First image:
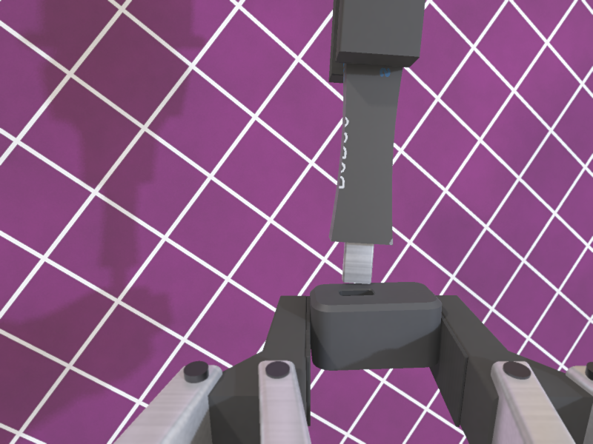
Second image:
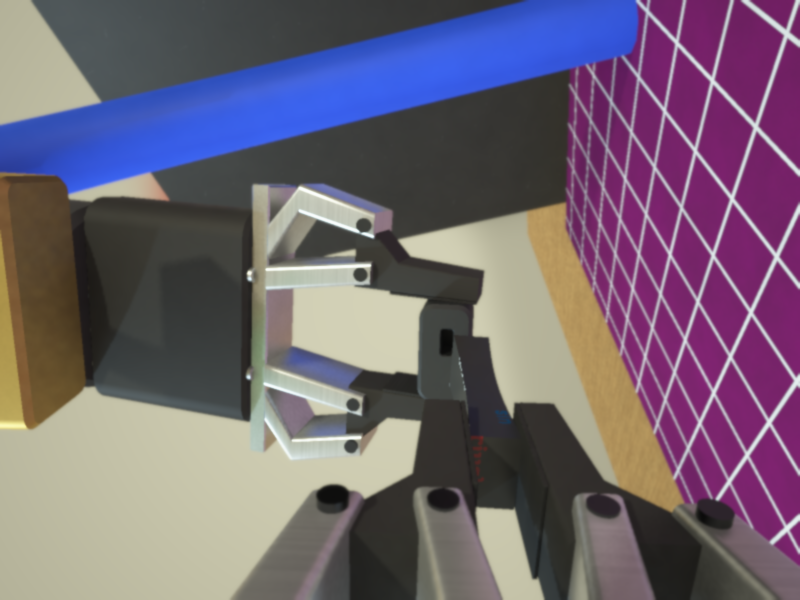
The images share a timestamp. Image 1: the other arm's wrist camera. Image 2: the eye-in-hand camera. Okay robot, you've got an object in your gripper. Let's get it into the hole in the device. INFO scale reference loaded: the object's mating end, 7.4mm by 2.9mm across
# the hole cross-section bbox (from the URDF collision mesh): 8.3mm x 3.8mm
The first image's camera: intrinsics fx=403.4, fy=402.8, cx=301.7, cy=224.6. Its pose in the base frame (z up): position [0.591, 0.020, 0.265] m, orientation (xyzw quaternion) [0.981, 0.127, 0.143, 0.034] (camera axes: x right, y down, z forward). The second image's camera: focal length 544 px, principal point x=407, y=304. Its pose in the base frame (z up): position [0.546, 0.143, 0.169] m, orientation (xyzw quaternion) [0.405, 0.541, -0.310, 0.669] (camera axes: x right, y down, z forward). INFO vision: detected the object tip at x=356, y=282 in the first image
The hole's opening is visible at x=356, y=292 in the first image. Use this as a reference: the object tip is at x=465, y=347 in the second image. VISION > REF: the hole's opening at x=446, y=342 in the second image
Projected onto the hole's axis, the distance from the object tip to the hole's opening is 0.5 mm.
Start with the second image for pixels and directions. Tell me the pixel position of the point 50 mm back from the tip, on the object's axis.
x=484, y=433
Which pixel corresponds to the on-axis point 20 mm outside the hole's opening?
x=441, y=363
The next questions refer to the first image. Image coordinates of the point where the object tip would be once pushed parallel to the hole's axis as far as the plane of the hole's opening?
x=356, y=283
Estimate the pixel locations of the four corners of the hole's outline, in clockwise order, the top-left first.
x=338, y=289, x=371, y=288, x=374, y=294, x=340, y=295
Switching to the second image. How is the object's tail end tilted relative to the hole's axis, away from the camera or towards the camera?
away
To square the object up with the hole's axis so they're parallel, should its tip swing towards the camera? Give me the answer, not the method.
no
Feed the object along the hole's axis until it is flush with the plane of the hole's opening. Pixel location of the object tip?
x=466, y=346
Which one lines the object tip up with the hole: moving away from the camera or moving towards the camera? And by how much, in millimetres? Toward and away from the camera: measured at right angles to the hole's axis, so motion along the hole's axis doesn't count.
0.0 mm
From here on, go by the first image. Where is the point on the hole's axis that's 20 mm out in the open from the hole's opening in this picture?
x=357, y=213
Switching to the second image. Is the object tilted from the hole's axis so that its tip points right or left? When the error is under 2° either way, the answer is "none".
left
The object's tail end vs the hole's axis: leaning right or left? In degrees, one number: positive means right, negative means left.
7
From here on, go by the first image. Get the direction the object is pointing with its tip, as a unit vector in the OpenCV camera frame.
[-0.06, 0.99, 0.09]
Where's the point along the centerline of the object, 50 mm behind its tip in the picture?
x=370, y=87
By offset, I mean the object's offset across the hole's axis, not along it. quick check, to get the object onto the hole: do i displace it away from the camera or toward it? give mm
toward the camera, 5.9 mm
